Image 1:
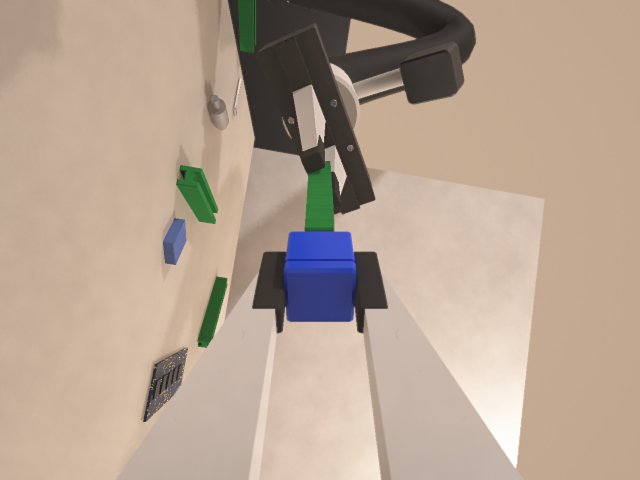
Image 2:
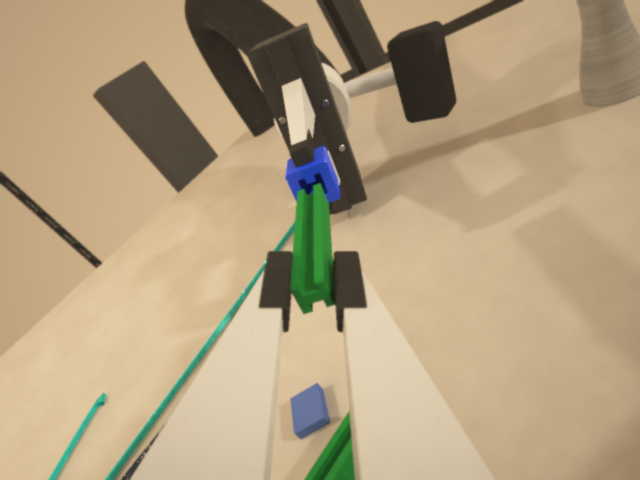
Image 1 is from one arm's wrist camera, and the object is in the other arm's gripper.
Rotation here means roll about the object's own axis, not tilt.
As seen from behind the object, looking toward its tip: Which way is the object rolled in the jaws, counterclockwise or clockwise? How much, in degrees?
22 degrees counterclockwise
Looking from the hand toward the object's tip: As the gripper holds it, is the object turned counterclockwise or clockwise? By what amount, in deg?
22 degrees counterclockwise
